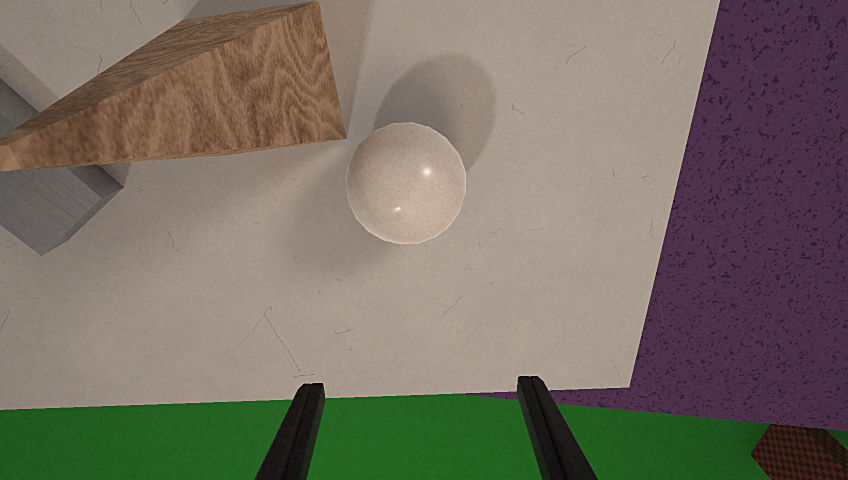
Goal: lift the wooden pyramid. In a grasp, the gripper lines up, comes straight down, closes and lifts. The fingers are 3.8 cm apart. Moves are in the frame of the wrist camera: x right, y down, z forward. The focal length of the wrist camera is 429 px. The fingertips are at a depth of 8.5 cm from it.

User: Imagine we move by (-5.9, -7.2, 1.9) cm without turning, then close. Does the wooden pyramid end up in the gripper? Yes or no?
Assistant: Yes
